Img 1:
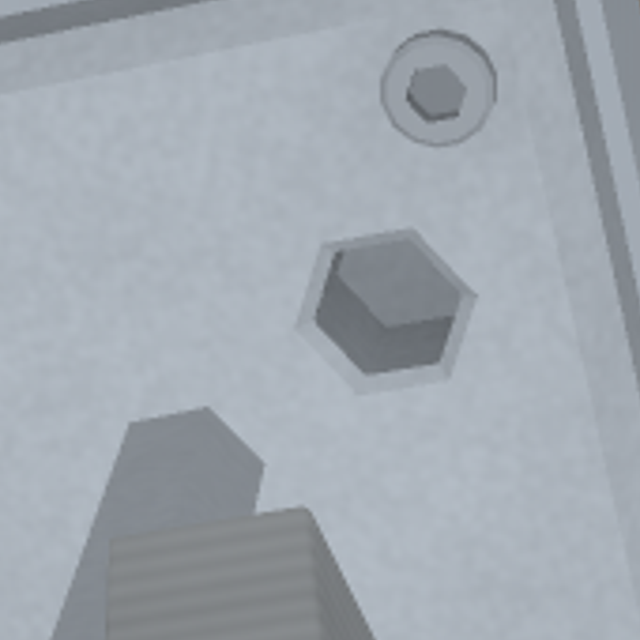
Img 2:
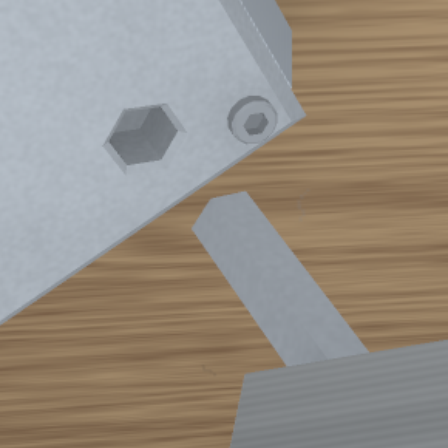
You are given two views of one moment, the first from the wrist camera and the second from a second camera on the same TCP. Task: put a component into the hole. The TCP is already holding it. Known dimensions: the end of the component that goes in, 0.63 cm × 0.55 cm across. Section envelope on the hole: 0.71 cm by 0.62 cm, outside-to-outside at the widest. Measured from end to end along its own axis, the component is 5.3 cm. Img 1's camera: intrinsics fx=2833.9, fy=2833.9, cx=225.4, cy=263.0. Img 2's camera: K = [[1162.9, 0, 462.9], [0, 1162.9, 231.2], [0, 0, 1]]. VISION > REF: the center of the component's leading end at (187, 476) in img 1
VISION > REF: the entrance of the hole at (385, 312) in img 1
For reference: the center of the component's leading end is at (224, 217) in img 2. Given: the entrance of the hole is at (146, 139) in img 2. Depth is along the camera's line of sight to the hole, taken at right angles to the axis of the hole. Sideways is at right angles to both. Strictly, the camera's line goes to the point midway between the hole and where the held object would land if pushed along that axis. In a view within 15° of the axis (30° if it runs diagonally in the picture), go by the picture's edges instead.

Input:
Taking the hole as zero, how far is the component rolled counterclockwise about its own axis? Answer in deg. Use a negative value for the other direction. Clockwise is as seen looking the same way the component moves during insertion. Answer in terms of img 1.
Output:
0

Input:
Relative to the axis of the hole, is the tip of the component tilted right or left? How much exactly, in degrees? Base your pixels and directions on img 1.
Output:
5 degrees left

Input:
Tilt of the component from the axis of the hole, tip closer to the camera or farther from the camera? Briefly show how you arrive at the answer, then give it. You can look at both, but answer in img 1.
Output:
If it were straight, the component would be seen about 26° from end-on
It's seen about 22° from end-on
Its tail end leans 26 - 22 = 4° closer to the camera, so its tip points farther from the camera
Final answer: farther

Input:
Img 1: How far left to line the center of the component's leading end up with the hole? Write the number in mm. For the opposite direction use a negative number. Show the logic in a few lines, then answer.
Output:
Tip at (187, 476), hole at (385, 312)
Gap along the axis ≈ 22.5 mm
Pushed straight in, it lands at (287, 292)
Its miss has a component of 96.2 px left
Scale that way ≈ 21.63 px/mm
Offset = 96.2 / 21.63 = 4.4 mm
Final answer: -4.4
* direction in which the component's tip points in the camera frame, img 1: [0.09, -0.29, 0.95]
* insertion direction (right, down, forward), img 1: [0.19, -0.31, 0.93]
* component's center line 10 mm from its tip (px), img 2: (277, 290)
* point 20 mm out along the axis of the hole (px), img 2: (219, 245)
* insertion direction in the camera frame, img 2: [-0.51, -0.53, 0.68]
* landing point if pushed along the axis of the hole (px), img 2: (139, 99)
